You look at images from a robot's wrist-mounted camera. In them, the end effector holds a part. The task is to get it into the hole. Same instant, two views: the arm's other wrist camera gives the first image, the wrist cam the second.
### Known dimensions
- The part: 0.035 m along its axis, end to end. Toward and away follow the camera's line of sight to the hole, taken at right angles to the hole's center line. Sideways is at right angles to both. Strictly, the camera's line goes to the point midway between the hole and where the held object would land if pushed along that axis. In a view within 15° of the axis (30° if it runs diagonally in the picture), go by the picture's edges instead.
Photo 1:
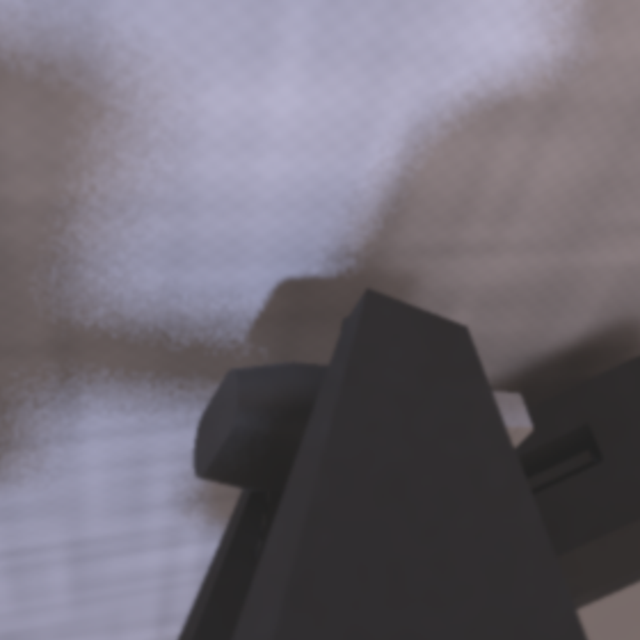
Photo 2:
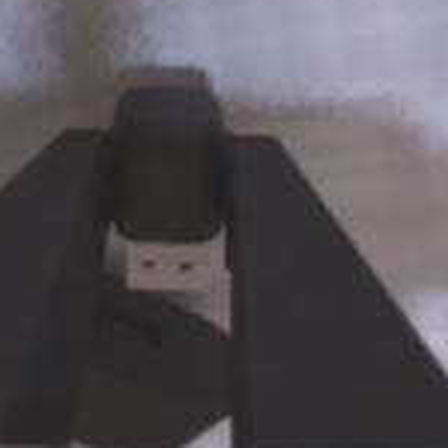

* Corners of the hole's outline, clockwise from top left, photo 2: [96, 295], [162, 324], [159, 351], [92, 321]
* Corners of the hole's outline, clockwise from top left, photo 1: [504, 462], [588, 422], [604, 461], [517, 502]
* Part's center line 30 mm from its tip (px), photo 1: [260, 426]

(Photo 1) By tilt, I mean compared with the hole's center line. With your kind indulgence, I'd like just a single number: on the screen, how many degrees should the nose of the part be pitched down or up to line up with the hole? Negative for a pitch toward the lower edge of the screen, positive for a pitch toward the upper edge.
-7°

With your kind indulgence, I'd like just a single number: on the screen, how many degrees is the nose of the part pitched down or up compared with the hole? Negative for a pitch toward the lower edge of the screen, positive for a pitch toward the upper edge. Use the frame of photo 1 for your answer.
+7°
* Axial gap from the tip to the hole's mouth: 14.2 mm
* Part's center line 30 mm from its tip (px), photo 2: [168, 130]
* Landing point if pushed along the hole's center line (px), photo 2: [117, 322]

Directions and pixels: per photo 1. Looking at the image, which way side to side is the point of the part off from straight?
Right

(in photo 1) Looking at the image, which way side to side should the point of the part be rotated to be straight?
Left
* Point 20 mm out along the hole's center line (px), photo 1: [495, 411]

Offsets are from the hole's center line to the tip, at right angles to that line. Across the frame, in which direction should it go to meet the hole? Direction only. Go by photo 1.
right
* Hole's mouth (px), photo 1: [553, 462]
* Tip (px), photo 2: [167, 278]
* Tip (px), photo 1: [501, 439]
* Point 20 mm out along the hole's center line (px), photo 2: [200, 261]
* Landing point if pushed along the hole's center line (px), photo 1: [542, 473]
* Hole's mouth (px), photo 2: [128, 323]

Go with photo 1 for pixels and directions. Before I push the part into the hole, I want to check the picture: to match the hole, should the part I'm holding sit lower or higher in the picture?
higher

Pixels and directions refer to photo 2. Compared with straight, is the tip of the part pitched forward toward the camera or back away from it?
The tip is pitched back away from the camera.

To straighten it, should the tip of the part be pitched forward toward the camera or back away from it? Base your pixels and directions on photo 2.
The tip should be pitched forward toward the camera.

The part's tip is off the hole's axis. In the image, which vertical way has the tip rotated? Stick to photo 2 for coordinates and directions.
Down
